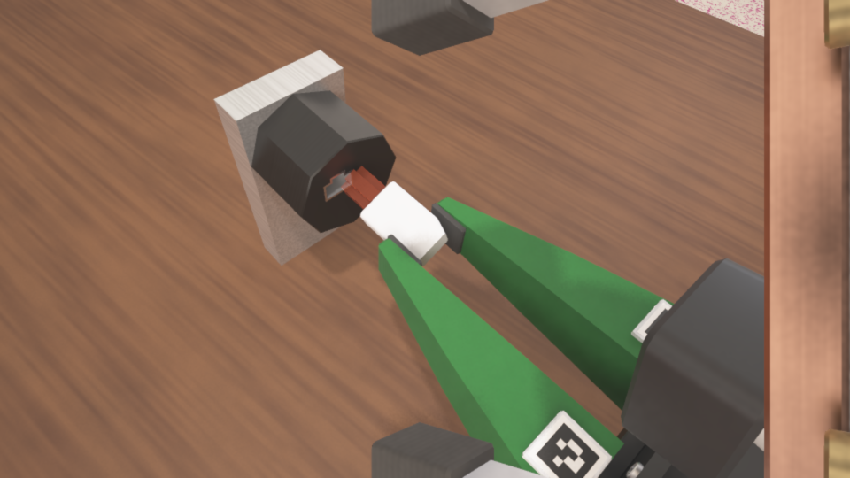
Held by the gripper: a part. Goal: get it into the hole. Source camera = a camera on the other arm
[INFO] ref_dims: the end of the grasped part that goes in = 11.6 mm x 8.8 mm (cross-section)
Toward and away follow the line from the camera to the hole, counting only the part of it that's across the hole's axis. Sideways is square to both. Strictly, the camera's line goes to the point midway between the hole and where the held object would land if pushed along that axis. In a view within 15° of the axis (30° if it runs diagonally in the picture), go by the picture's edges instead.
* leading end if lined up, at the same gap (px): (341, 188)

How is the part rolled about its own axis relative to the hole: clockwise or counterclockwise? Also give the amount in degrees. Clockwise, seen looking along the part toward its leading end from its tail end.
counterclockwise, 21.4 degrees

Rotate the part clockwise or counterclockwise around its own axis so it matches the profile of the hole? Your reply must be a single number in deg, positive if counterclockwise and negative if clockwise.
-21.4
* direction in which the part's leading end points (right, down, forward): [-0.71, -0.62, 0.32]
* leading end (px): (353, 179)
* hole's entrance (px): (338, 185)

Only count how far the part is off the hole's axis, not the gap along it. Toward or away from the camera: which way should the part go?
Toward the camera

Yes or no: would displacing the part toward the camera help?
Yes

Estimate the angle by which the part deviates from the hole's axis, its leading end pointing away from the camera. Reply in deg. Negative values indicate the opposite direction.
-3.6
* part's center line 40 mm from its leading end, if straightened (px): (423, 243)
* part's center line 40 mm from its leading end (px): (425, 243)
